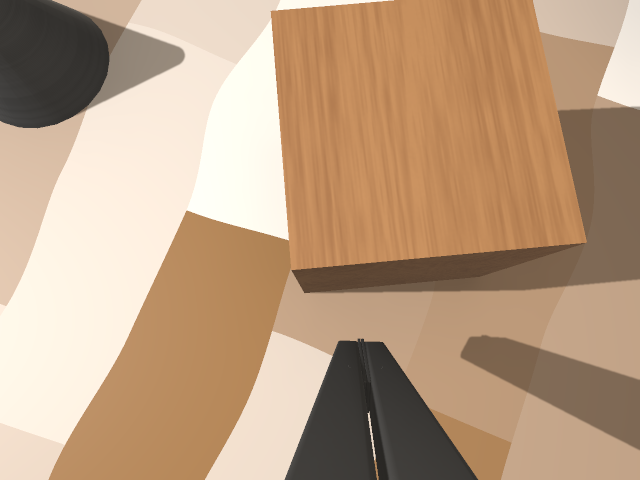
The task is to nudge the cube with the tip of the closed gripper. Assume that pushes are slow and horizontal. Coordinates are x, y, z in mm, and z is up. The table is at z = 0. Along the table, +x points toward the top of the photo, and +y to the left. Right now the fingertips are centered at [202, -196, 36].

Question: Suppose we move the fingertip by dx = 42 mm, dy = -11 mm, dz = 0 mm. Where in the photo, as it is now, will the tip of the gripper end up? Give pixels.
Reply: [397, 201]

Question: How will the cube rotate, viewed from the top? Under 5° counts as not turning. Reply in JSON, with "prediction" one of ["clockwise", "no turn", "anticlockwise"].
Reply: {"prediction": "no turn"}

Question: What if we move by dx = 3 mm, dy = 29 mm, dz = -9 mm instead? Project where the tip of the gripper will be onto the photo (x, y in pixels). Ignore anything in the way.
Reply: [259, 338]

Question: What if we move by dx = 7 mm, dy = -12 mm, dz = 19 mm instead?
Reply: [420, 323]
